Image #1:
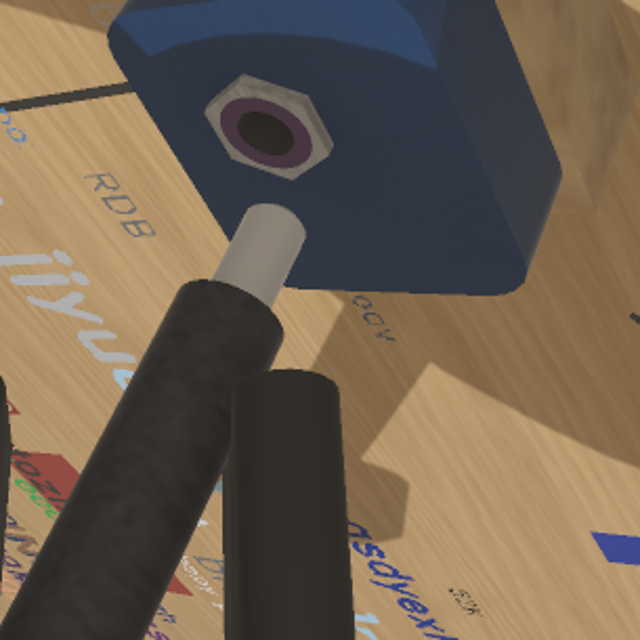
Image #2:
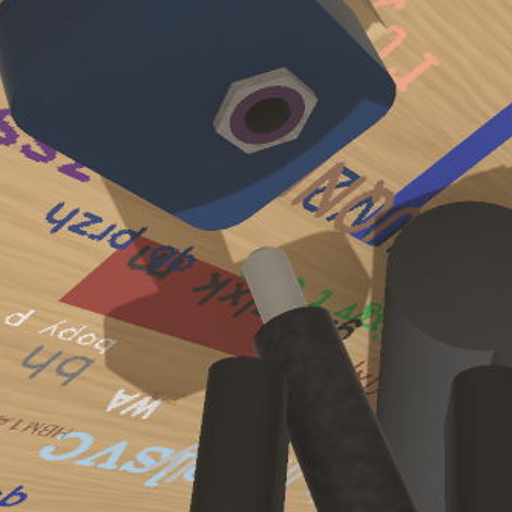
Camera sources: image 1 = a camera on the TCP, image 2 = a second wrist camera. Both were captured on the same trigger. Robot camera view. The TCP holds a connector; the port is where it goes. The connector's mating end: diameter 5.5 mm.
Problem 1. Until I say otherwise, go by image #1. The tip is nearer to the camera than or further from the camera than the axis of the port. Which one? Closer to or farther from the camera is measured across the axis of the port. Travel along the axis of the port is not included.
Nearer
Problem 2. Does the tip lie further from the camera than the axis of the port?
No
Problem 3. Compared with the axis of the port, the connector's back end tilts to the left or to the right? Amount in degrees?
0°
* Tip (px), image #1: (278, 218)
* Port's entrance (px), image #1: (265, 133)
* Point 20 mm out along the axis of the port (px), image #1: (181, 291)
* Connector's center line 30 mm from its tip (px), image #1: (131, 513)
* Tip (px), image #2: (262, 257)
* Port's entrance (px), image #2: (267, 115)
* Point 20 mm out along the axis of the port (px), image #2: (326, 239)
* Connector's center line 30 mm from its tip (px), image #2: (353, 478)
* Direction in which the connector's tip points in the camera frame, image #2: [-0.37, -0.78, 0.50]
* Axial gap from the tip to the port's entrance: 14 mm
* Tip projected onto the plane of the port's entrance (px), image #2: (225, 171)
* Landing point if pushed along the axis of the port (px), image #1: (336, 103)
